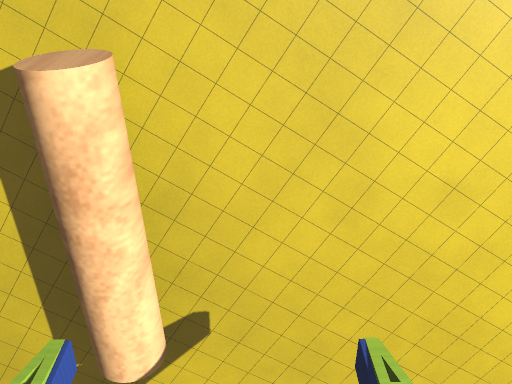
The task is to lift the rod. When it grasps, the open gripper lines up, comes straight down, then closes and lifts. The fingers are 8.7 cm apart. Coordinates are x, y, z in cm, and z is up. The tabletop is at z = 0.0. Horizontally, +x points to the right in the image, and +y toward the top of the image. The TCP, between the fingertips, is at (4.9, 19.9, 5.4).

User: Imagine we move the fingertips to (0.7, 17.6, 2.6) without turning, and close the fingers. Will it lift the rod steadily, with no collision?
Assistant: No
